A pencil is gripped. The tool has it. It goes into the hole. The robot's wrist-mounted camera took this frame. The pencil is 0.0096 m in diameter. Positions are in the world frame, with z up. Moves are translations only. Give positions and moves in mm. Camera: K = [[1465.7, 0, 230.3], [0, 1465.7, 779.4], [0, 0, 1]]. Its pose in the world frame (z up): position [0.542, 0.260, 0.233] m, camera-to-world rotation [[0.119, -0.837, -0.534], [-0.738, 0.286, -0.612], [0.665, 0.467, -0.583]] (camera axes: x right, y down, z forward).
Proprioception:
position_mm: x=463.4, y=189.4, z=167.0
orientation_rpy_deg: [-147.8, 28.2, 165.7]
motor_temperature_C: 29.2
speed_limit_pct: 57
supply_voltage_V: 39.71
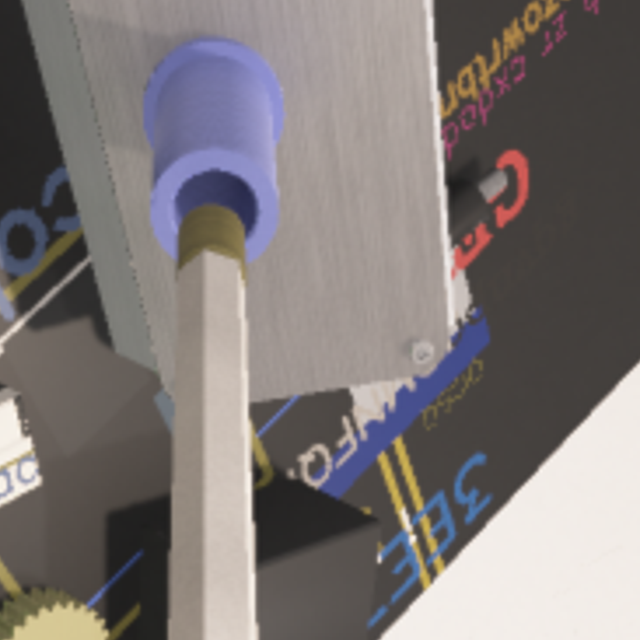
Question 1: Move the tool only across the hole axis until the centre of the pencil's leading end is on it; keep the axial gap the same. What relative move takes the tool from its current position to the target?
x=-0.3, y=-0.5, z=0.3
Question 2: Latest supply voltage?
39.71 V
